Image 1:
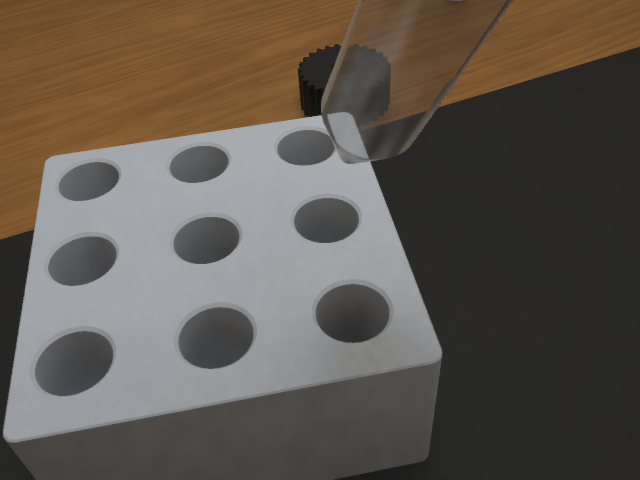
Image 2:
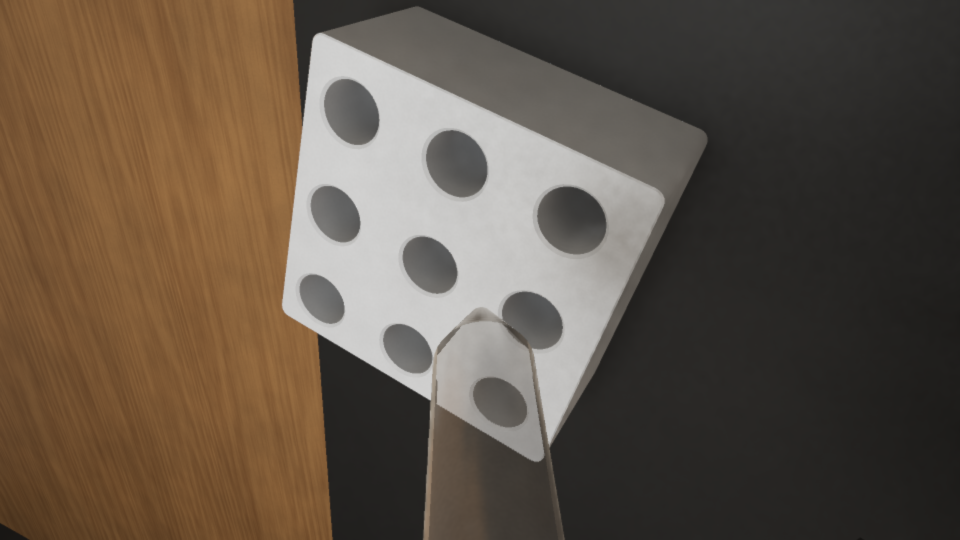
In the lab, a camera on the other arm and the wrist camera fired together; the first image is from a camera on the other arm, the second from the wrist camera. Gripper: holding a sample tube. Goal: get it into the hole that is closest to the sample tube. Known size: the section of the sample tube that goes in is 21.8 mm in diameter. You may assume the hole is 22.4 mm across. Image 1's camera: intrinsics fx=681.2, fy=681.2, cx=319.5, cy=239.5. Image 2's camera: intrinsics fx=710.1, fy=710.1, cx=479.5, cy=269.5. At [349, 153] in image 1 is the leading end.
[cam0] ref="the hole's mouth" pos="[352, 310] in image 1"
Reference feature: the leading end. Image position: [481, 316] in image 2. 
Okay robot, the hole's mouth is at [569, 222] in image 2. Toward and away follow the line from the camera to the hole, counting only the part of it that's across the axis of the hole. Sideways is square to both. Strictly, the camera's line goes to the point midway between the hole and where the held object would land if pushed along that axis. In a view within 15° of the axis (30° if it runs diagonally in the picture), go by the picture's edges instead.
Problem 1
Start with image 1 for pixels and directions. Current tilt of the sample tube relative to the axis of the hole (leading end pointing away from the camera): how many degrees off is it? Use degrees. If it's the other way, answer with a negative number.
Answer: +25

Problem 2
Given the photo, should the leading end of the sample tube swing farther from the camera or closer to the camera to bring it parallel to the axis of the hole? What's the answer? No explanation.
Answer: Closer
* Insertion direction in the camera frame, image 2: [0.45, -0.43, 0.78]
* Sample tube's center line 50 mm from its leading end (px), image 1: [418, 24]
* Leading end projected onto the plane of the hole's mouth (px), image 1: [353, 309]
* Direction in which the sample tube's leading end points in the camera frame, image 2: [-0.03, -0.46, 0.89]
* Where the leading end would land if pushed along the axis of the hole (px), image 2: [570, 221]
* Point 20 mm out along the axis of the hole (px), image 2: [544, 249]
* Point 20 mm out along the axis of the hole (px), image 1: [351, 265]
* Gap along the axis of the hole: 59.5 mm
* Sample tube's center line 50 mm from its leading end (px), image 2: [489, 465]

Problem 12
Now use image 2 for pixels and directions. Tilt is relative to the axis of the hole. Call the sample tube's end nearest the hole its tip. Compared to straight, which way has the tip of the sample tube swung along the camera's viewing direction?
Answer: Away from the camera

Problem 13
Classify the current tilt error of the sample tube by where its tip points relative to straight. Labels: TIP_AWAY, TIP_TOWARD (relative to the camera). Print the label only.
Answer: TIP_AWAY
